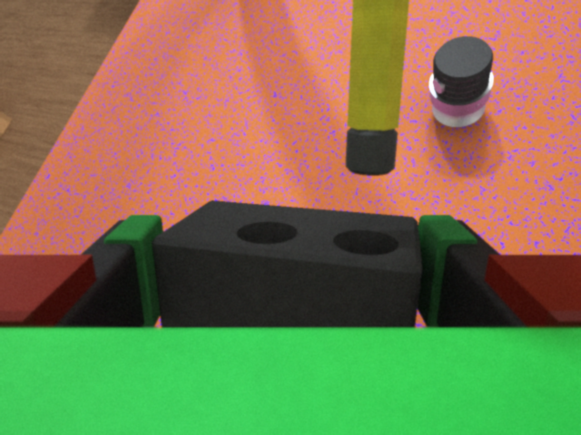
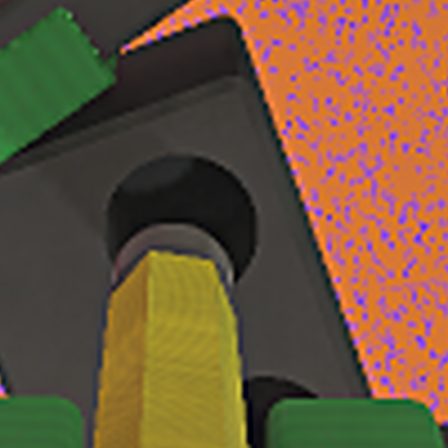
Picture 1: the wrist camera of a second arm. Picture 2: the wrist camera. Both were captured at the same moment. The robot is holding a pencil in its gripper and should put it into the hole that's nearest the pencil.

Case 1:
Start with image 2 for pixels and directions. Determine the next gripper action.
It's lined up and straight, so guide it straight in.
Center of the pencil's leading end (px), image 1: [369, 171]
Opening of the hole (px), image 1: [365, 241]
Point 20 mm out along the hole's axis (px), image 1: [371, 153]
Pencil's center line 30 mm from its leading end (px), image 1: [379, 17]
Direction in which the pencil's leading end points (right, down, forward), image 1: [0.00, 0.94, 0.33]
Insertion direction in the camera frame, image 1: [0.00, 0.94, 0.33]
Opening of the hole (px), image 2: [180, 231]
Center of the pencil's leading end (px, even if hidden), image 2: [172, 279]
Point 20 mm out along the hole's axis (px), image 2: [180, 285]
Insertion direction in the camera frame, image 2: [0.02, -0.31, 0.95]
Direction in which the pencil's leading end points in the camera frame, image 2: [0.02, -0.31, 0.95]
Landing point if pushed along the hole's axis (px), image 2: [172, 236]
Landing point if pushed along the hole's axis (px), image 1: [365, 240]
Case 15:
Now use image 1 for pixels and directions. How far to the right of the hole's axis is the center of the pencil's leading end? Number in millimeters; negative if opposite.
-0.1
